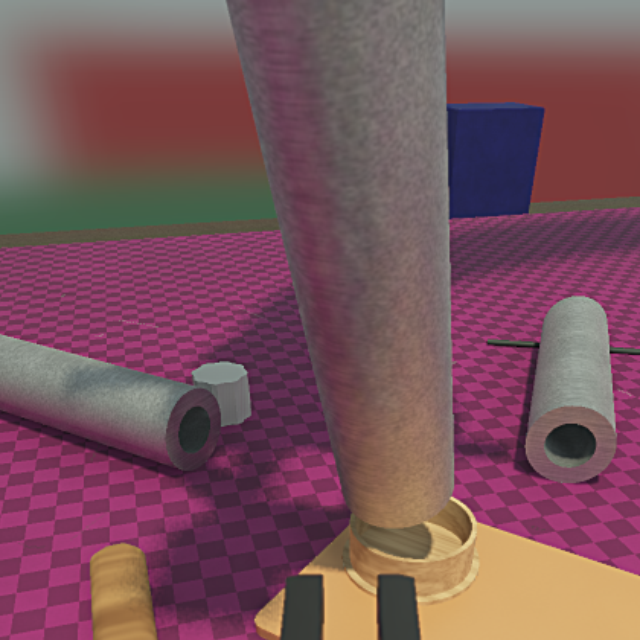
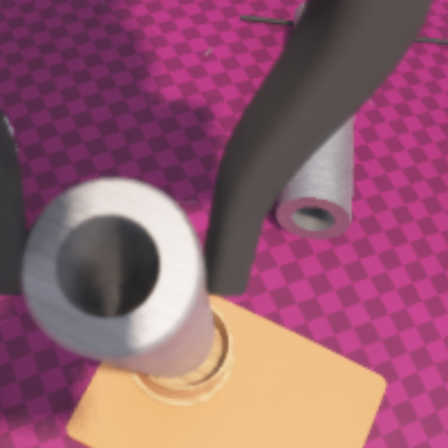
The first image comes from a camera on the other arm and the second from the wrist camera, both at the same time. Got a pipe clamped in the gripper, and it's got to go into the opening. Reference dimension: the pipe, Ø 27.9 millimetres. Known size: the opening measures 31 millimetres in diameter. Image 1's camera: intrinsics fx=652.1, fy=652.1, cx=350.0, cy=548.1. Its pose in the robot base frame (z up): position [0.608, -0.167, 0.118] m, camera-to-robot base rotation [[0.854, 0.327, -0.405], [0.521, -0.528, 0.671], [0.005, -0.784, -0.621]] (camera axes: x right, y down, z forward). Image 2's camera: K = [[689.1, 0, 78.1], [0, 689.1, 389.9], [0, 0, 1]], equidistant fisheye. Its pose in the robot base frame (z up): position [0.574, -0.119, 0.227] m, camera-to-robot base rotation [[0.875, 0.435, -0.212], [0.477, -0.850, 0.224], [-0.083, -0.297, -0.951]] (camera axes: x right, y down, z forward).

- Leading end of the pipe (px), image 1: (397, 483)
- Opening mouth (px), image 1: (413, 522)
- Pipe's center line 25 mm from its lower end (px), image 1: (388, 408)
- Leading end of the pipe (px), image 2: (169, 333)
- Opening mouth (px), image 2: (182, 341)
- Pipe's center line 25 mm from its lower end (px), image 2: (162, 324)
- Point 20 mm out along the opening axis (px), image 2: (185, 317)
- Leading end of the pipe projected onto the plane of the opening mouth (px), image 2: (167, 348)
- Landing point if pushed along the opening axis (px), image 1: (395, 526)
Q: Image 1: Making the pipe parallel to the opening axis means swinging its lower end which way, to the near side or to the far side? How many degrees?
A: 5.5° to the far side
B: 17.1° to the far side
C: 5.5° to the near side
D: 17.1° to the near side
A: D
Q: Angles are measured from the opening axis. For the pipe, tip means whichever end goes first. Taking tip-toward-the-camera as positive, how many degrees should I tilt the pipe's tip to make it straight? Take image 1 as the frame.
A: 17.1 degrees
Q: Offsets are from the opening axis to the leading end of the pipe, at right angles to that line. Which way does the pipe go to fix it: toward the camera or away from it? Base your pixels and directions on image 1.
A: Away from the camera, 2.7 mm.
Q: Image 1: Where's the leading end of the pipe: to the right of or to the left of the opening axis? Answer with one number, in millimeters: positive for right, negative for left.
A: -4.7
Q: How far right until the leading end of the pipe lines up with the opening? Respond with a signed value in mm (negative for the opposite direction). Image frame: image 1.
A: +4.7
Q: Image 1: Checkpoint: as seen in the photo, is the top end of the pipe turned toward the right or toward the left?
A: left
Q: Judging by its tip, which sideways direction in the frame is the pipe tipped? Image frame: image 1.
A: Right
